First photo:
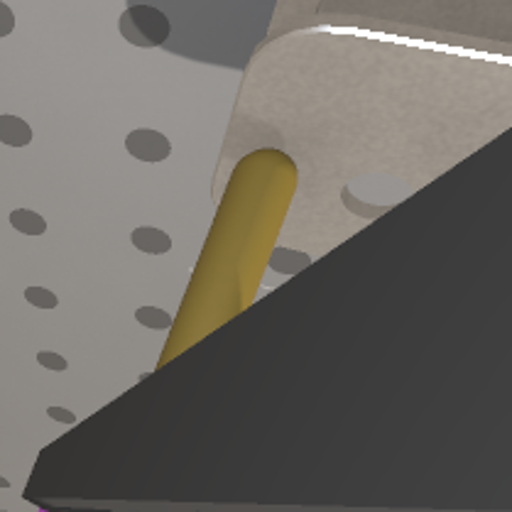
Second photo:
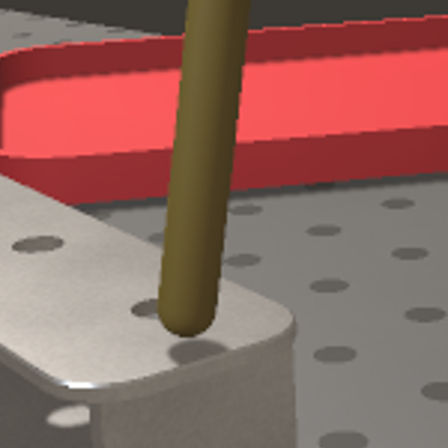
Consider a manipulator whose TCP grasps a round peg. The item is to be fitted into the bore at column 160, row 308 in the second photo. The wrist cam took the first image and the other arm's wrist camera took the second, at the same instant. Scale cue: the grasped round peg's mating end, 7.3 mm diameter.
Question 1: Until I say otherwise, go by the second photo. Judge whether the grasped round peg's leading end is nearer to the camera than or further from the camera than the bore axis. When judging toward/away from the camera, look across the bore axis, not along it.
nearer
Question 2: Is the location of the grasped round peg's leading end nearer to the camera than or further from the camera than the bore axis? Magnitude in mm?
nearer, 12.8 mm
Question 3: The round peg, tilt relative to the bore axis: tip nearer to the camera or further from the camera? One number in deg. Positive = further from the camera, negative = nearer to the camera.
-5
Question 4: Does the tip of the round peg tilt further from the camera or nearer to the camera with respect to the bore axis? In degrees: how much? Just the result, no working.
nearer, 5°
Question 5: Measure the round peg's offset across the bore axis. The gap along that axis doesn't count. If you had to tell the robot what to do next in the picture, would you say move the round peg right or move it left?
I'd say move it left.
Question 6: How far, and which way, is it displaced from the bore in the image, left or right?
2.7 mm right
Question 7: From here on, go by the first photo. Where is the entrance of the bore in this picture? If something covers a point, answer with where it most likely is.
[377, 197]
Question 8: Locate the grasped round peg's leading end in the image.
[273, 154]
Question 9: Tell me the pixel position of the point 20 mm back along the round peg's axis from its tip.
[214, 306]
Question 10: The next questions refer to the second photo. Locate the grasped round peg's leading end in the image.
[183, 335]
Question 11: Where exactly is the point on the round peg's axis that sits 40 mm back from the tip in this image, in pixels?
[219, 7]
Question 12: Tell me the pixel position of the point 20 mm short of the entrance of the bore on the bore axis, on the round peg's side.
[149, 160]
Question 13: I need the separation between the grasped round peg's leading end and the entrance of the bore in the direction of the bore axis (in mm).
1.0 mm
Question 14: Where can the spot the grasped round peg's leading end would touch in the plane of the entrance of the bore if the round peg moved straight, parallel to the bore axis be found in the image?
[184, 343]
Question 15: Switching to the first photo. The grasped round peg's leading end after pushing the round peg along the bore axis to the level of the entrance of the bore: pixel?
[276, 147]
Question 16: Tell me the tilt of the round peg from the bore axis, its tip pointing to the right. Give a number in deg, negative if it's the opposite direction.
1
